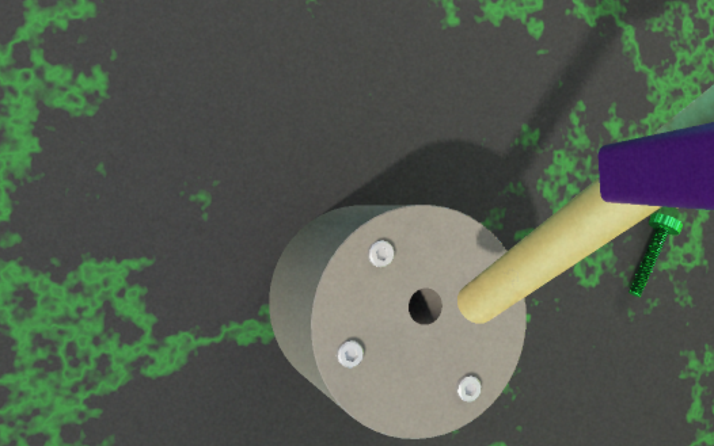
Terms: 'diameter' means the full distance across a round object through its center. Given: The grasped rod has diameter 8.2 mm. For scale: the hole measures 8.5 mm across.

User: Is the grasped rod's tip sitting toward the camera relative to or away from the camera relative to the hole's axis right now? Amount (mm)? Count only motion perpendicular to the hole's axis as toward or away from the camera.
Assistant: toward, 1.3 mm
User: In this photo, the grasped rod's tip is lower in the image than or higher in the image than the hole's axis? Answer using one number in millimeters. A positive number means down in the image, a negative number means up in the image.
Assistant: -3.6
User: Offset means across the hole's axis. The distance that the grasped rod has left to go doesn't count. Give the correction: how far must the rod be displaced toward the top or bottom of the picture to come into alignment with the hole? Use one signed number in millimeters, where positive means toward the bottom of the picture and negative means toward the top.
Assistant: +3.6 mm
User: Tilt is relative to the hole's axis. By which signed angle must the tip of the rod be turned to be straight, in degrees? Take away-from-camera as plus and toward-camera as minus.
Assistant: -9.1°
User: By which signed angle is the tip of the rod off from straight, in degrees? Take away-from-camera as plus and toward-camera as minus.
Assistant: +9.1°
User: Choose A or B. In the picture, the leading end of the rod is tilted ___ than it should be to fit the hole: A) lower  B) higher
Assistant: A
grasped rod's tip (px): (476, 303)
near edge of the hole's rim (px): (409, 301)
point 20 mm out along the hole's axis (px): (467, 319)
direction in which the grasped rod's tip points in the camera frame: [-0.23, 0.43, 0.87]
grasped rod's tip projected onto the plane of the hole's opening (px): (424, 290)
